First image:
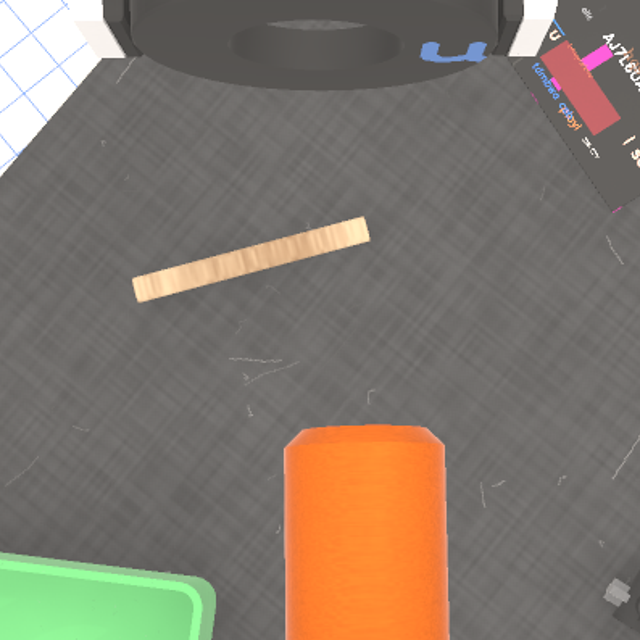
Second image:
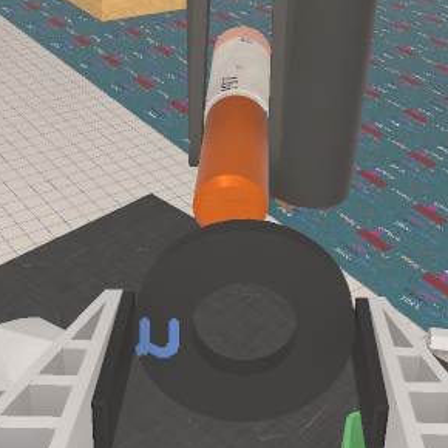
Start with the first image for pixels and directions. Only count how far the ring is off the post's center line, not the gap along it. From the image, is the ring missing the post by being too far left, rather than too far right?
Yes
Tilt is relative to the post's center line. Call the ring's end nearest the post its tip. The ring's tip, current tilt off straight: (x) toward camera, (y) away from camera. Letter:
y
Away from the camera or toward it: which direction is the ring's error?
Toward the camera.
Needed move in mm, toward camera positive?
-5.1 mm
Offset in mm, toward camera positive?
5.1 mm
